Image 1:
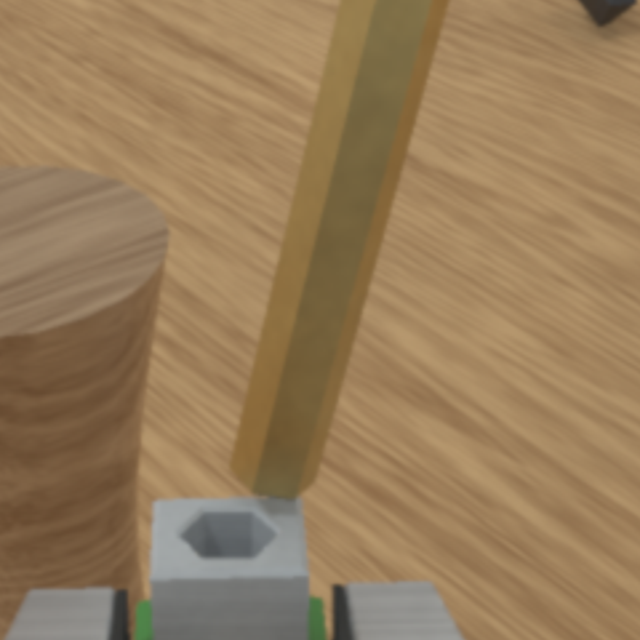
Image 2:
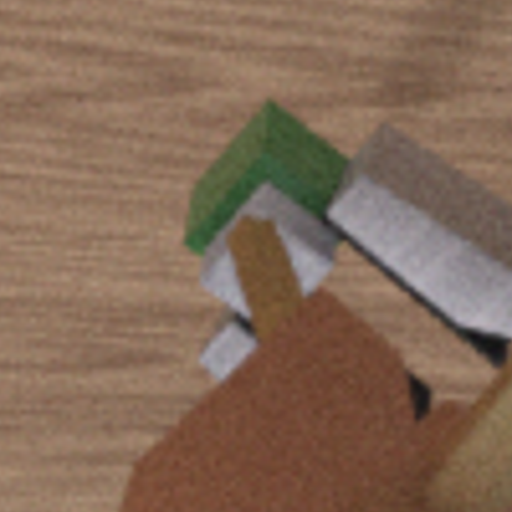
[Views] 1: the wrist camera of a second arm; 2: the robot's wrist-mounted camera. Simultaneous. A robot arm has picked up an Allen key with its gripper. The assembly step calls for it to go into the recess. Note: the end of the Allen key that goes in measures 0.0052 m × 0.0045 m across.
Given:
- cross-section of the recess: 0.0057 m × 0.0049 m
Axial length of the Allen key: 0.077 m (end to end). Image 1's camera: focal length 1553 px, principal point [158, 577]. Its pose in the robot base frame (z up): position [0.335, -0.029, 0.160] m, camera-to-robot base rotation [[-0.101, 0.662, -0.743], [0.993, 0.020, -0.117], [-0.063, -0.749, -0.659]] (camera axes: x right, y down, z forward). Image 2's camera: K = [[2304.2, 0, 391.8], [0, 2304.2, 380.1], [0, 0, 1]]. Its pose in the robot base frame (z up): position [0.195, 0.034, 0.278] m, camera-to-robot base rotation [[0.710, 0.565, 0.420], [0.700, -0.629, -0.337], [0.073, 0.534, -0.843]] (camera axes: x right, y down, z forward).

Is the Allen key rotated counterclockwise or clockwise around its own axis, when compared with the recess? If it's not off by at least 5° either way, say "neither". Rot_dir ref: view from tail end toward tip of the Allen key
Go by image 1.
neither
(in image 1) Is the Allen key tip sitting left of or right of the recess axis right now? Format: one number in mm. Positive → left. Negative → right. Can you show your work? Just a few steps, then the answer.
Tip at [271, 479], recess at [228, 531]
Gap along the axis ≈ 1.5 mm
Pushed straight in, it lands at [271, 500]
Its miss has a component of 43.2 px right
Scale that way ≈ 17.15 px/mm
Offset = 43.2 / 17.15 = 2.5 mm
So: -2.5
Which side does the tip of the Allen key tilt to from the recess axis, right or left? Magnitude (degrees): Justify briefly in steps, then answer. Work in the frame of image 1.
Tip at [271, 479]
20 mm back along its center line: [354, 154]
If it were straight, that would be at [270, 146]
The difference has a component of 84.7 px right
At about 19.64 px/mm, that's 84.7 / 19.64 = 4.3 mm
Its tail end leans asin(4.3 / 20) = 12° that way, so its tip points left
So: 12° left
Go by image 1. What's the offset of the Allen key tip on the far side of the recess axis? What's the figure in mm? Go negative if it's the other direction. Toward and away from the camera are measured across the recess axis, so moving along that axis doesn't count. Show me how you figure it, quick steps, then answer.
Image 1: tip at [271, 479], recess at [228, 531]
Image 2: tip at [254, 241], recess at [266, 276]
Let g be the gap along the axis, d the offset away from image 1's camera, and s the offset to the right in image 1
s ≈ 2.5 mm
In image 1 it looks 3.0 mm out along the axis: 0.83 g + 0.56 d - 0.01 s = 3.0
In image 2 it looks -1.3 mm across the axis (right is positive): -0.83 d + 0.56 s = -1.3
Solving: g = 1.4 mm, d = 3.3 mm
So: 3.3
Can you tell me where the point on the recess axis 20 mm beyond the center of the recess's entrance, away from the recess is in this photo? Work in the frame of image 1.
[221, 200]
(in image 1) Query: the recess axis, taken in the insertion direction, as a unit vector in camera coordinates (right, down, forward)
[0.04, 0.81, 0.58]
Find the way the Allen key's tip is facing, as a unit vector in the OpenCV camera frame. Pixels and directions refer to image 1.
[-0.17, 0.79, 0.59]
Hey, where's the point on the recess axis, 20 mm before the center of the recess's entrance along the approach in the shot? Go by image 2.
[255, 383]
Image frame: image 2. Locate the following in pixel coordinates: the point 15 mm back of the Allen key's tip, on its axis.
[272, 289]
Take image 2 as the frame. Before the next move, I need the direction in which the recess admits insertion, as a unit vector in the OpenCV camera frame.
[-0.01, -0.47, 0.88]
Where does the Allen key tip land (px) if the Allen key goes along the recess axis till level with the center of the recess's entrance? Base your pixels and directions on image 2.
[255, 234]
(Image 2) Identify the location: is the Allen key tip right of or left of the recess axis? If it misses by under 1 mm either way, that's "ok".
Left
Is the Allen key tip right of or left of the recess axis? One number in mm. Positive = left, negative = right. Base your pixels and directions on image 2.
1.3
